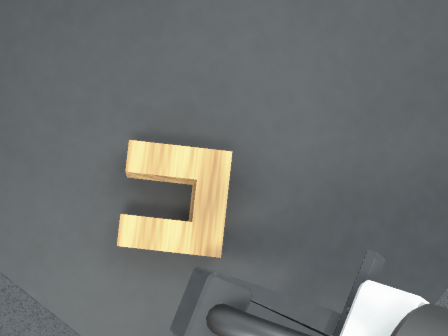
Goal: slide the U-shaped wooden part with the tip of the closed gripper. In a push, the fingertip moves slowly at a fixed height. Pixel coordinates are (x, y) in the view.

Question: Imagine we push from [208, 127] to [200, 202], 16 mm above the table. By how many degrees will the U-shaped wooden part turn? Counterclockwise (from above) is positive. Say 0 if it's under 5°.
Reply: -35
